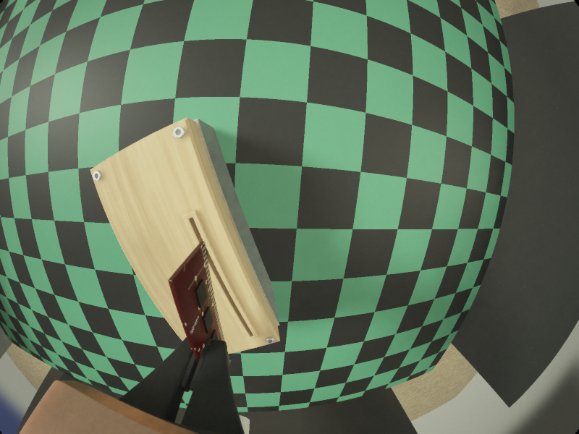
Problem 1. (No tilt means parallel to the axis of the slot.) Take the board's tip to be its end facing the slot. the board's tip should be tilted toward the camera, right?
no

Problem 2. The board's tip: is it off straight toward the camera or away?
Toward, by 3°.

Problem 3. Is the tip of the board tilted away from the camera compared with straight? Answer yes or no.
no

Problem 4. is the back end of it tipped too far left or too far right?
left

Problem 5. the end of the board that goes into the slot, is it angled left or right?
right

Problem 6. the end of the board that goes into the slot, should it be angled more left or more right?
left

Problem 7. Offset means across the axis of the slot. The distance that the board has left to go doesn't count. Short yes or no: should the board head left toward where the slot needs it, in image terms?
No

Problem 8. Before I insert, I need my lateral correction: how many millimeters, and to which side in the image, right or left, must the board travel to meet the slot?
1.0 mm, right

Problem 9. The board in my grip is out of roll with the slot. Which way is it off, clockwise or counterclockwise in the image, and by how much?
Clockwise, by 17°.

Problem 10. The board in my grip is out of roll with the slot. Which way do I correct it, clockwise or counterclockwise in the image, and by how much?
Counterclockwise, by 17°.

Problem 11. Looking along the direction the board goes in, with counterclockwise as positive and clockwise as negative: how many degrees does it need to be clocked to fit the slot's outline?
17°

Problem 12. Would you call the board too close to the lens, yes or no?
No

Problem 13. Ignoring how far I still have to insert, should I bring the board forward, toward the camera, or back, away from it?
I should bring it forward.

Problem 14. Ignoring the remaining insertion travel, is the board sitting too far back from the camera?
Yes.
